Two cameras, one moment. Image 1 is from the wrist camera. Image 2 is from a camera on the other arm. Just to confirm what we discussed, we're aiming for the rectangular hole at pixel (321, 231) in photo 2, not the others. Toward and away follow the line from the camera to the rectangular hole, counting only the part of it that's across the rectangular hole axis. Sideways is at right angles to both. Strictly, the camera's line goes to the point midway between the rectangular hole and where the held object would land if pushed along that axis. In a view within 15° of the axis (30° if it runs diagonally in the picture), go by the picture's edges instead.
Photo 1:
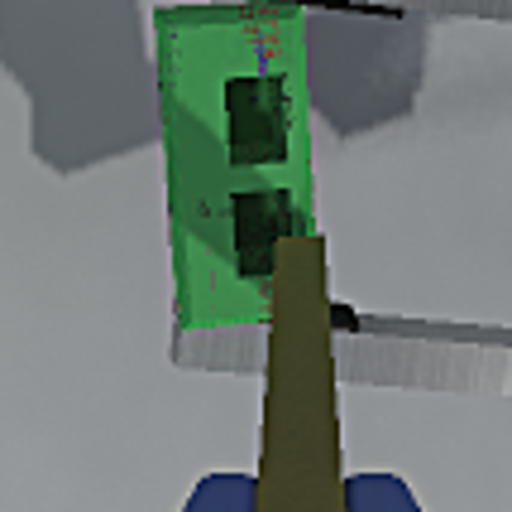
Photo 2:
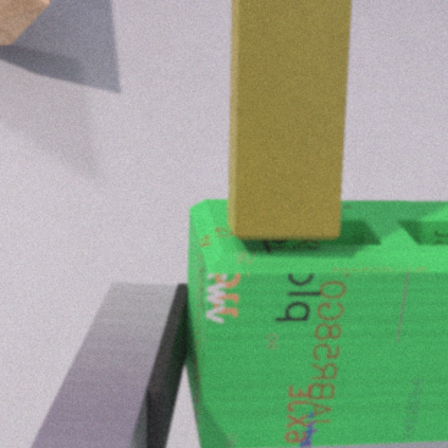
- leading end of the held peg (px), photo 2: (281, 233)
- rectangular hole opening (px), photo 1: (263, 233)
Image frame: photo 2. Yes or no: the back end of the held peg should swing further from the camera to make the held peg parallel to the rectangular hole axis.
no
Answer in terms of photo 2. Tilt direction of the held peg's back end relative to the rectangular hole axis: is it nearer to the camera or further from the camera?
further
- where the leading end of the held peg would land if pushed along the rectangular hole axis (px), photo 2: (280, 247)
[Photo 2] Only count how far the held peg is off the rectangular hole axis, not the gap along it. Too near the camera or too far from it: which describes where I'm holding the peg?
Too near the camera.
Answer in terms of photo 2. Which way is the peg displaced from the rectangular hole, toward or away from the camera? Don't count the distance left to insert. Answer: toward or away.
toward
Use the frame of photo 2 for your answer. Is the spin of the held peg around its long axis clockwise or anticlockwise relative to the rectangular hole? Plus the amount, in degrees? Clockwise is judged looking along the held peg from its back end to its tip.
clockwise, 2°
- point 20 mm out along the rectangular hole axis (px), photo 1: (280, 268)
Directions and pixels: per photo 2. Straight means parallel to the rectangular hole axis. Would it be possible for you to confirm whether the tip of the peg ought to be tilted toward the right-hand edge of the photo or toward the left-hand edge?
It ought to be tilted toward the left-hand edge.
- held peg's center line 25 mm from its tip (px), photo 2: (289, 14)
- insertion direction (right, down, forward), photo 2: [-0.06, 0.90, 0.43]
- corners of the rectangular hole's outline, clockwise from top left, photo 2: (261, 218), (364, 219), (384, 244), (274, 245)
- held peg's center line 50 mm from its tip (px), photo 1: (301, 401)
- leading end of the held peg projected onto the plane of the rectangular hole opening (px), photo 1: (299, 268)
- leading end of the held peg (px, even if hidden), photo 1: (301, 271)
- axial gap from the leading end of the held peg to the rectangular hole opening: 2 mm
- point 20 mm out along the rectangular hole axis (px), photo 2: (337, 72)
